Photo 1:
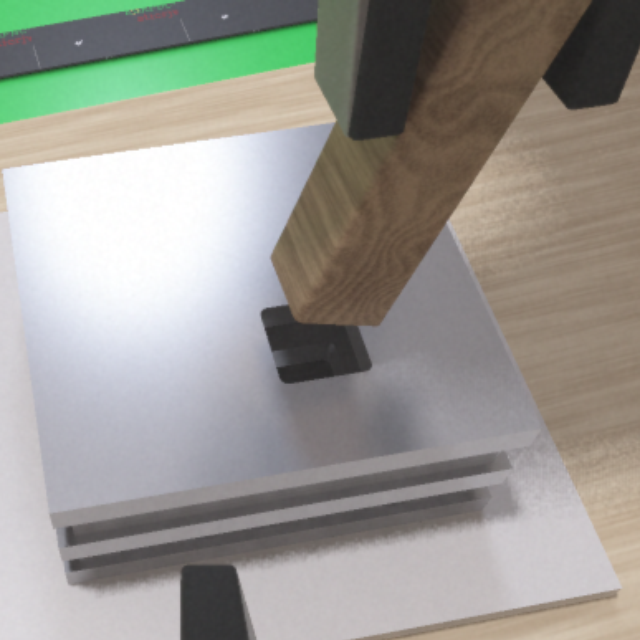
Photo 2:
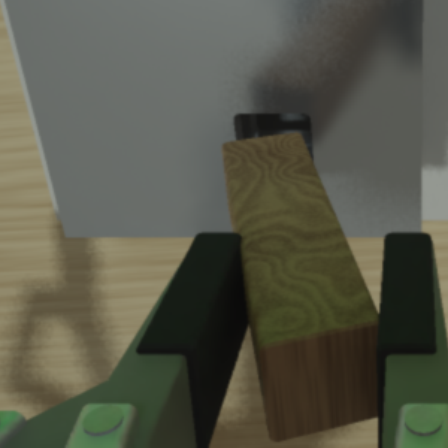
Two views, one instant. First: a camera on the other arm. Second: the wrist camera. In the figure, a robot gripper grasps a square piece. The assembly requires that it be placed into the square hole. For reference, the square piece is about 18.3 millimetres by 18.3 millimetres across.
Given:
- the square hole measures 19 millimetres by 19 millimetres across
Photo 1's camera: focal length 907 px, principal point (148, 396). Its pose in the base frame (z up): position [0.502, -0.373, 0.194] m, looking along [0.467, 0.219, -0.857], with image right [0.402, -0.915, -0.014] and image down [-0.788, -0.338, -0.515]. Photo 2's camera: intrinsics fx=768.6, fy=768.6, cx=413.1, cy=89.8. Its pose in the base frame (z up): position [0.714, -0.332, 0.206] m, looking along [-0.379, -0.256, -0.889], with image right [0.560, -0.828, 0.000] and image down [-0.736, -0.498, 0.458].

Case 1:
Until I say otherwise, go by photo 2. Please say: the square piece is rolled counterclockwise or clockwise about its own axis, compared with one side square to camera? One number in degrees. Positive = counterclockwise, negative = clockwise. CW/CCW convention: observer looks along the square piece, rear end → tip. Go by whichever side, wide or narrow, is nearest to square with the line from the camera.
-9
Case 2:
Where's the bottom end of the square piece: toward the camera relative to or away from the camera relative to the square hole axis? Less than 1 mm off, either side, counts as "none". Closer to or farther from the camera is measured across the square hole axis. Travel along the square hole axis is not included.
Toward
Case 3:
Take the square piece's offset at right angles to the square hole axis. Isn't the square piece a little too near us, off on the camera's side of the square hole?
Yes
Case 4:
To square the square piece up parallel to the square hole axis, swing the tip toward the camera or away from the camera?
Toward
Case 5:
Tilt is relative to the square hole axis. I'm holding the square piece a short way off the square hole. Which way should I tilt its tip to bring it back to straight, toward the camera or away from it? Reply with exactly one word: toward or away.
toward
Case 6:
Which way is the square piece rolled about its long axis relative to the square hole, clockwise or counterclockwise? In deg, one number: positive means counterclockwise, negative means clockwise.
0
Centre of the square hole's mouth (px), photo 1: (315, 338)
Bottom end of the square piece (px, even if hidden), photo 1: (323, 291)
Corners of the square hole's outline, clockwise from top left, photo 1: (258, 309), (346, 295), (374, 370), (281, 385)
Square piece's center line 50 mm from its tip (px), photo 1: (456, 56)
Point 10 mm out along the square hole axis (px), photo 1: (322, 309)
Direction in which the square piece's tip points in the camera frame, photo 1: [-0.26, 0.63, 0.73]
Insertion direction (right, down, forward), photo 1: [0.01, 0.52, 0.86]
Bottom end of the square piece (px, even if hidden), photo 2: (265, 172)
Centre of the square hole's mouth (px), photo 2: (274, 146)
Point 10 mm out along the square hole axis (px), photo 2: (267, 168)
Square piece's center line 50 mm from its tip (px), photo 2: (301, 295)
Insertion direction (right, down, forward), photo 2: [0.00, -0.46, 0.89]
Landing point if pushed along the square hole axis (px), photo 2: (274, 141)
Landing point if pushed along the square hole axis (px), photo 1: (313, 332)
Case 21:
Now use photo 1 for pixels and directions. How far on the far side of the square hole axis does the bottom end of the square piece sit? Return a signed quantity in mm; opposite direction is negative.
1.4
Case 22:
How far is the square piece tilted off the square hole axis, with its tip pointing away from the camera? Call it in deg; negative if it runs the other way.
-14
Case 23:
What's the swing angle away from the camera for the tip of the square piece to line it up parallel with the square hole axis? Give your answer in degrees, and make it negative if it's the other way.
14
